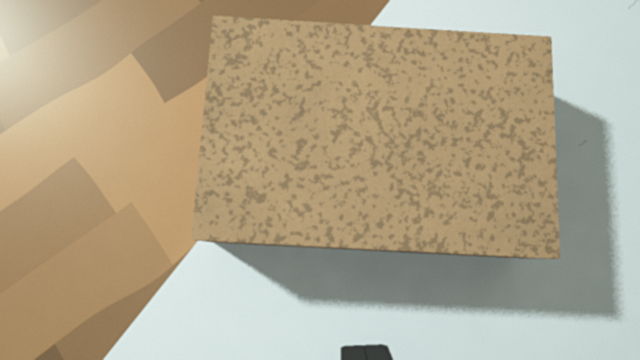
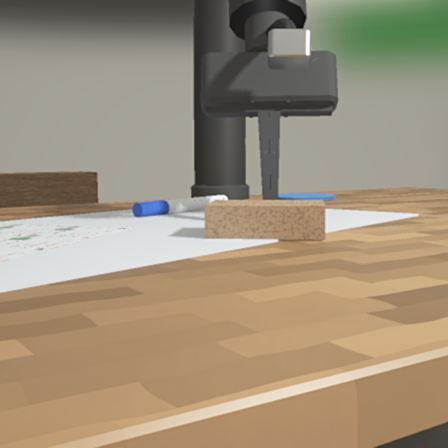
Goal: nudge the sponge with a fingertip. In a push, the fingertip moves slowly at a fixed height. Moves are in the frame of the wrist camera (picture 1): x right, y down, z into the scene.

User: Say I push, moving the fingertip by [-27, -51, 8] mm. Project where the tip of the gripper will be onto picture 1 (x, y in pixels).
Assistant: [269, 169]

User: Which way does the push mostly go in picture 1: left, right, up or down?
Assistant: up

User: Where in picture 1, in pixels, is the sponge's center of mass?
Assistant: [373, 145]

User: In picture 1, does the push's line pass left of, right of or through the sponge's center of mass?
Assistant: Left of it

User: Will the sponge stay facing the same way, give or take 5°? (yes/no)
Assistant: no

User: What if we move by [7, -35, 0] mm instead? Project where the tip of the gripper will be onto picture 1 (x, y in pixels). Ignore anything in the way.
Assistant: [388, 224]
